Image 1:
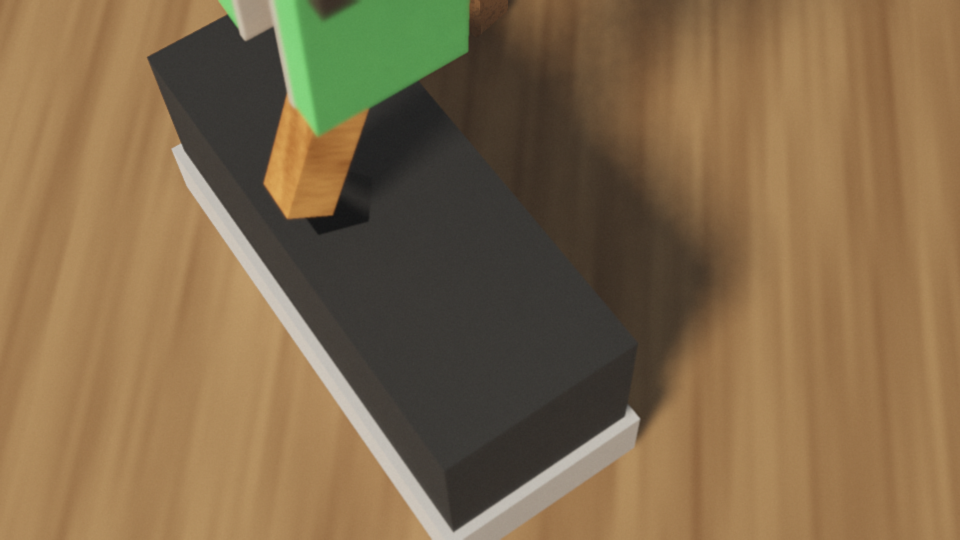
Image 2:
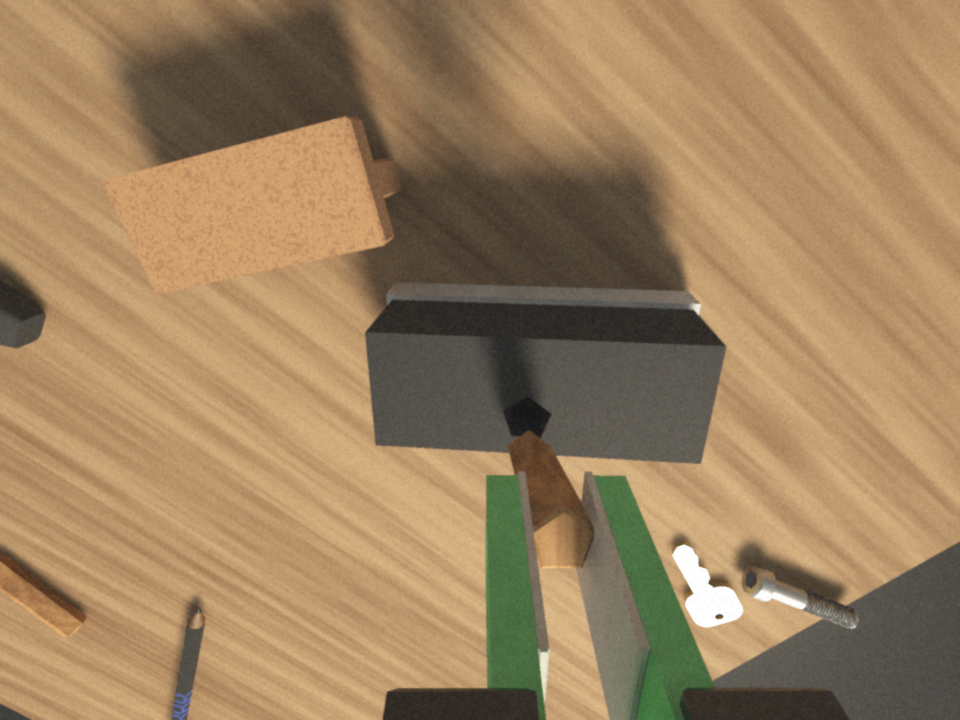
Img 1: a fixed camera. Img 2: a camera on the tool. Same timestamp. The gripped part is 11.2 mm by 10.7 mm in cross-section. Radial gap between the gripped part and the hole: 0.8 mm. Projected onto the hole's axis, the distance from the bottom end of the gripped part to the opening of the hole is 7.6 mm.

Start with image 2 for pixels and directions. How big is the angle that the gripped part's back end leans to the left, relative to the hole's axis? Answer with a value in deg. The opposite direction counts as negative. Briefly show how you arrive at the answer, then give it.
Tip at [528, 451]
50 mm back along its center line: [563, 541]
If it were straight, that would be at [525, 617]
The difference has a component of 35.1 px to the right
At about 6.03 px/mm, that's 35.1 / 6.03 = 5.8 mm
Its back end leans asin(5.8 / 50) = 7° that way, so its tip points to the left
Answer: -7
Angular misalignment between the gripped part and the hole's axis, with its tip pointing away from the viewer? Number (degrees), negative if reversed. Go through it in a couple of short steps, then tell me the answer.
Tip at [528, 451]
50 mm back along its center line: [563, 541]
If it were straight, that would be at [525, 617]
The difference has a component of 65.4 px toward the viewer
At about 4.42 px/mm, that's 65.4 / 4.42 = 14.8 mm
Its back end leans asin(14.8 / 50) = 17° that way, so its tip points away from the viewer
Answer: 17
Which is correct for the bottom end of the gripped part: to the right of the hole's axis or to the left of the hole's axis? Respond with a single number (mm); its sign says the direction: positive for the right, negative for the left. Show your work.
Tip at [528, 451], hole at [526, 419]
Gap along the axis ≈ 7.6 mm
Pushed straight in, it lands at [528, 435]
Its miss has a component of 2.1 px to the right
Scale that way ≈ 3.7 px/mm
Offset = 2.1 / 3.7 = 0.6 mm
Answer: 0.6
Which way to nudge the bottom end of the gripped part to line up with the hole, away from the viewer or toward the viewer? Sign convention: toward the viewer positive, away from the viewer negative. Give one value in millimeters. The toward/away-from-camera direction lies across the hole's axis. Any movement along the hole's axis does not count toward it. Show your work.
Image 2: tip at [528, 451], hole at [526, 419]
Image 1: tip at [302, 193], hole at [335, 199]
Let g be the gap along the axis, d the offset away from image 2's camera, and s the offset to the right in image 2
s ≈ 0.6 mm
In image 2 it looks 8.4 mm out along the axis: 0.51 g + 0.86 d = 8.4
In image 1 it looks 2.0 mm out along the axis: 0.54 g - 0.31 d - 0.78 s = 2.0
Solving: g = 7.6 mm, d = 5.3 mm
Answer: 5.3
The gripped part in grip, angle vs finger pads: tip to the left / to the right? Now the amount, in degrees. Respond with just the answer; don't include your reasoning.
1° left
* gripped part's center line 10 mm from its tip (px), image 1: [314, 153]
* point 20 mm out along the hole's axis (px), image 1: [318, 126]
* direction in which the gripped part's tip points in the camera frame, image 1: [-0.28, 0.53, 0.80]
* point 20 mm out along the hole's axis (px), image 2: [525, 463]
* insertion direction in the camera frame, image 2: [0.09, -0.41, 0.91]
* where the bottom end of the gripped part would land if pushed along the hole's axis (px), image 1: [309, 218]
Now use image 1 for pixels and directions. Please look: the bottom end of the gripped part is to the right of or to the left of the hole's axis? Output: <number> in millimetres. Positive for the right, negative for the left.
-4.7
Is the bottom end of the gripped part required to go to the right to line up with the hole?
yes
